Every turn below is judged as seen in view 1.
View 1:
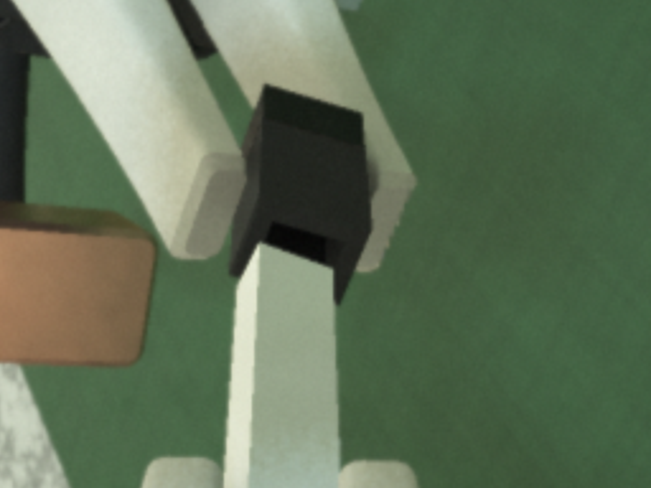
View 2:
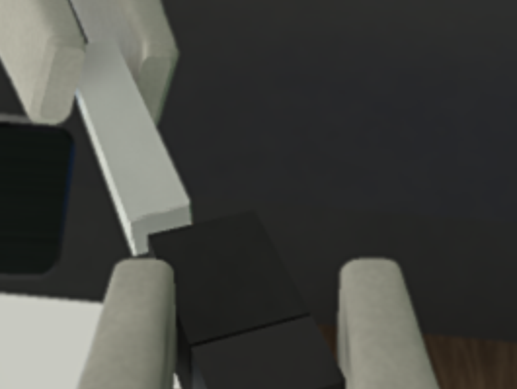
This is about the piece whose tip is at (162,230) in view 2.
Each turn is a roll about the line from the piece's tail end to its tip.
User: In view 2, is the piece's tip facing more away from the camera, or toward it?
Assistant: toward
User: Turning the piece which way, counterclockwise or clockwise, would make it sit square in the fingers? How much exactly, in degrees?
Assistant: counterclockwise, 22°
